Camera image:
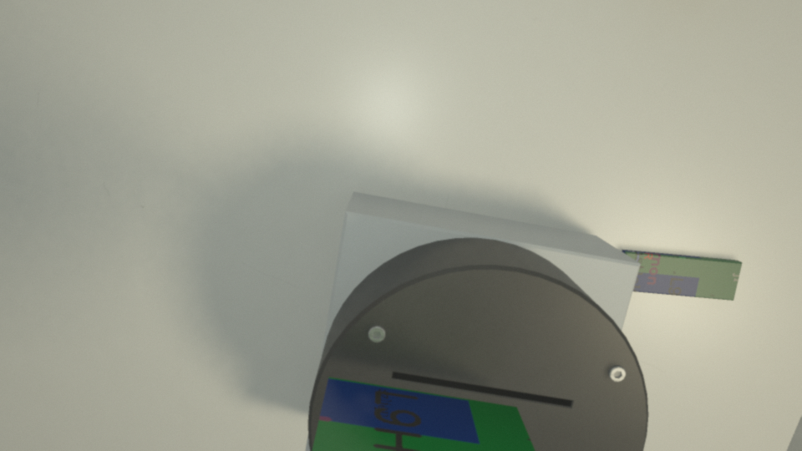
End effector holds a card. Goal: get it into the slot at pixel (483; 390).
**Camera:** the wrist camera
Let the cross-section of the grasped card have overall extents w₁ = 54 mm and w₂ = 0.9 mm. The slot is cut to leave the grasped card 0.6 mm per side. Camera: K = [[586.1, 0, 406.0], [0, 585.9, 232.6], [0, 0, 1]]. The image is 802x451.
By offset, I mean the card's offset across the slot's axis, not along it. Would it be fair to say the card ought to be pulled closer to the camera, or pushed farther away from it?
pushed

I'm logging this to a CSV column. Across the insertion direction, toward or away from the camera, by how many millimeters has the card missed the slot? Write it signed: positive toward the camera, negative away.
8

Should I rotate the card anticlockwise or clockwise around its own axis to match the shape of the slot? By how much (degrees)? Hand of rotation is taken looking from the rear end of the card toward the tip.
0°

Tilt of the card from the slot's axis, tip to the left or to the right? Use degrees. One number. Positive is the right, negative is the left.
0

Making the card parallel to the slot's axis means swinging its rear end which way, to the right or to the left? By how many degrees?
0°

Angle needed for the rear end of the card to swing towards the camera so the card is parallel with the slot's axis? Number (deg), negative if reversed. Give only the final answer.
0

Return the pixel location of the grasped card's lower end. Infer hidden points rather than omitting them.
[423, 393]

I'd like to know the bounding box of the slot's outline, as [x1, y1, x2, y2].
[392, 372, 571, 407]

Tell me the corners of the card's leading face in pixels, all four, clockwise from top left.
[333, 377], [511, 405], [511, 408], [333, 380]

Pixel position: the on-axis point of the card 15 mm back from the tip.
[426, 421]

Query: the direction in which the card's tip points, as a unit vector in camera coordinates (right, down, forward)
[-0.03, -0.21, 0.98]

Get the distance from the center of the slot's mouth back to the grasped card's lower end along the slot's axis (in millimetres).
9

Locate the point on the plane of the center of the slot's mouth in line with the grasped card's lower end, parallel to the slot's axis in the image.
[421, 378]

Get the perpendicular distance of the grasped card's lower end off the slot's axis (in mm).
19
